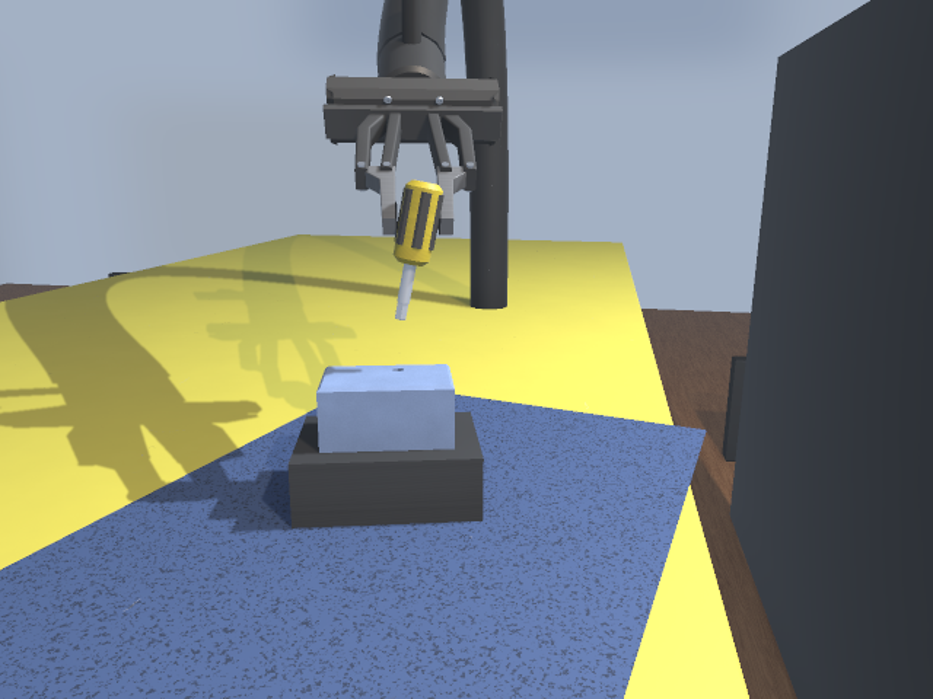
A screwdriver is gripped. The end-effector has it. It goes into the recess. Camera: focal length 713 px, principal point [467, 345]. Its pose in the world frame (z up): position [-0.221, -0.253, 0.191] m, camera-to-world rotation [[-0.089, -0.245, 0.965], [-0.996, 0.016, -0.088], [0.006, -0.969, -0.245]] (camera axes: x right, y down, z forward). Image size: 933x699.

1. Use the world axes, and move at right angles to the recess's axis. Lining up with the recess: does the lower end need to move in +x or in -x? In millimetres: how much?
Hard to tell from this view: somewhere between 1.0 mm -x and 12.0 mm +x. I'd look again from closer, or from another side.

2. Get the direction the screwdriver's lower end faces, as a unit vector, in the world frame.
[0.00, 0.19, -0.98]

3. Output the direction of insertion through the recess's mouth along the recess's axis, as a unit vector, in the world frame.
[0.00, 0.00, -1.00]

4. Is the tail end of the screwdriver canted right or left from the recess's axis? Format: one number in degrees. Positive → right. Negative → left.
11

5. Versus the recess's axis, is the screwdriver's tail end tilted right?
yes

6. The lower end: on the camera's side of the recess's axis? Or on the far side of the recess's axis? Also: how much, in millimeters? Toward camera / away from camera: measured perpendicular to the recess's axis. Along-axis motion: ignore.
Hard to tell from this view: probably between 5.0 mm to the camera's side and 9.0 mm to the far side. I'd look again from closer, or from another side.

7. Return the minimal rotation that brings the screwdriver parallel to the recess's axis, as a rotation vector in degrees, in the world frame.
[-11, 0, 0]

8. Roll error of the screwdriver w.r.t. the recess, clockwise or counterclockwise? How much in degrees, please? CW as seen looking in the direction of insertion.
Hard to tell from this view: somewhere between 33° clockwise and 22° counterclockwise. A closer look or another angle would help.

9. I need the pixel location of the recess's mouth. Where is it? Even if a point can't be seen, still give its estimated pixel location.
[397, 369]

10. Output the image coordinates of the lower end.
[400, 319]

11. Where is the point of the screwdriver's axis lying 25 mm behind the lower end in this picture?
[408, 276]

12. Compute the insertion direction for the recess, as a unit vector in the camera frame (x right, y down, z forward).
[-0.01, 0.97, 0.25]

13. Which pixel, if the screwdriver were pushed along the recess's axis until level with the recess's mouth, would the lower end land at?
[401, 370]

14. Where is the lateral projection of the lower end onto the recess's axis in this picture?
[396, 318]

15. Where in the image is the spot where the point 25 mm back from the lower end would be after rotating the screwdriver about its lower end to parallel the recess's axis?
[399, 276]
